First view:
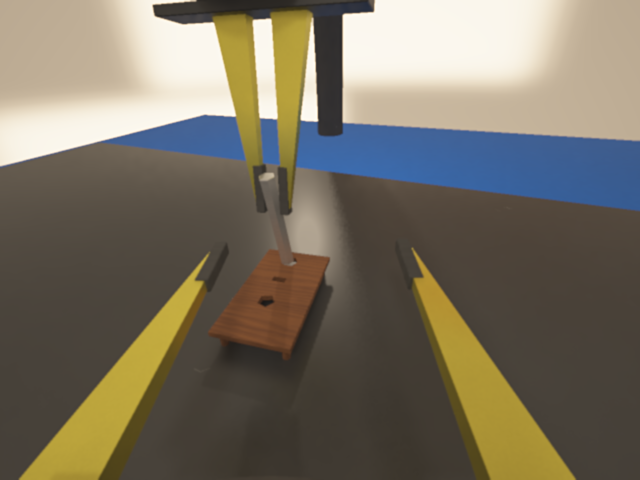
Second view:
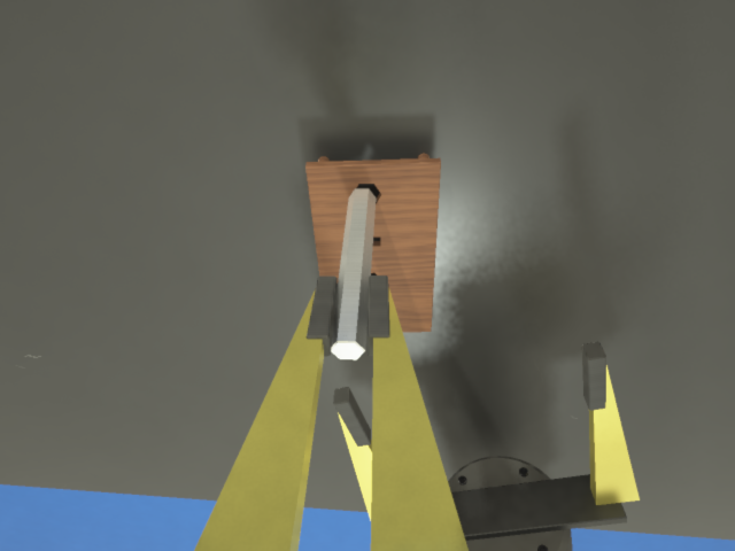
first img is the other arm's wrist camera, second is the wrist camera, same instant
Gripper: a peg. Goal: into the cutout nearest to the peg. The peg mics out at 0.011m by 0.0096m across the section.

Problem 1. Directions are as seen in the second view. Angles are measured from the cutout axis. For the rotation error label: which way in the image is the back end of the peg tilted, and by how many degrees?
Left, 2°
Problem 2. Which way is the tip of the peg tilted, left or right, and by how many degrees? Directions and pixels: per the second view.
Right, 2 degrees
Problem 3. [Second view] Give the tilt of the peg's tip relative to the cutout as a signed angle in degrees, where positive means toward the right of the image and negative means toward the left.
+2°
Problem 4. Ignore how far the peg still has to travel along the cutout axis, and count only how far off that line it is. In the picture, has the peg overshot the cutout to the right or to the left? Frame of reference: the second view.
It has overshot to the left.
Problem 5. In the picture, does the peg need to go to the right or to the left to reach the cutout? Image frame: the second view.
It needs to go to the right.
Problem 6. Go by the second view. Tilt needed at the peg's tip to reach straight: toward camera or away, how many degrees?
Away, 9°
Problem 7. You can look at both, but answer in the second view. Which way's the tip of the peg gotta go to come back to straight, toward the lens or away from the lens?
Away
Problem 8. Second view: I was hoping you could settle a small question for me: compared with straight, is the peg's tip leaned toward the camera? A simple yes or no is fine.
Yes
